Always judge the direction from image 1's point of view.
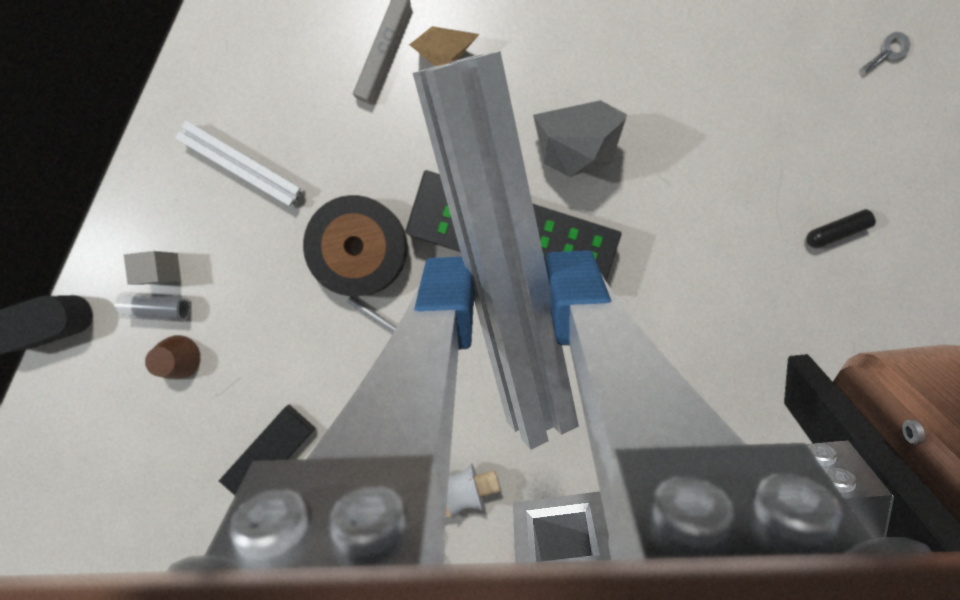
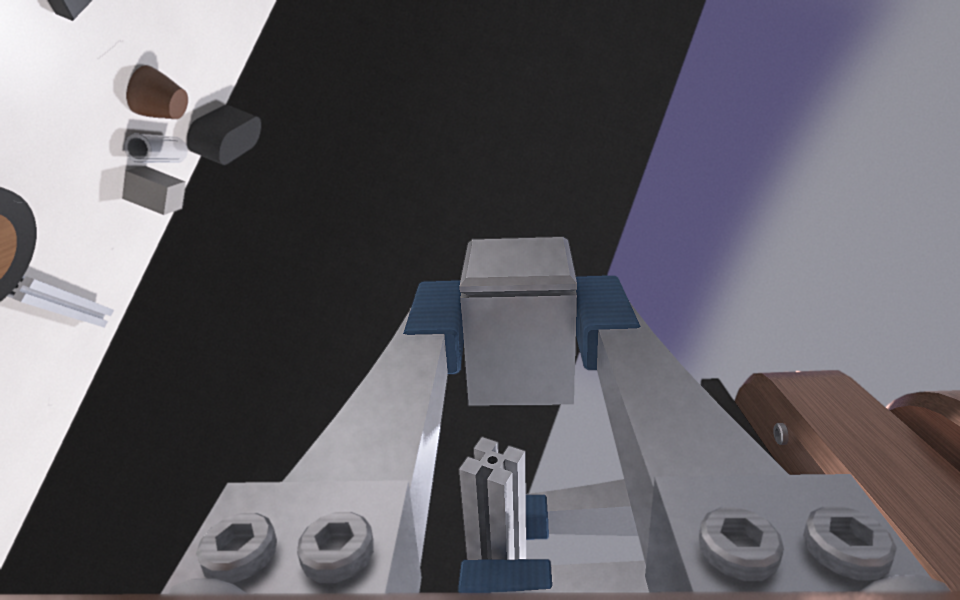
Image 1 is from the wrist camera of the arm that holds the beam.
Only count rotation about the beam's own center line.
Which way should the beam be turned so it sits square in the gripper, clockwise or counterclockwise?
Clockwise
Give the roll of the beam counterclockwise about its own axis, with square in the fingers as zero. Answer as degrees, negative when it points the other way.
24
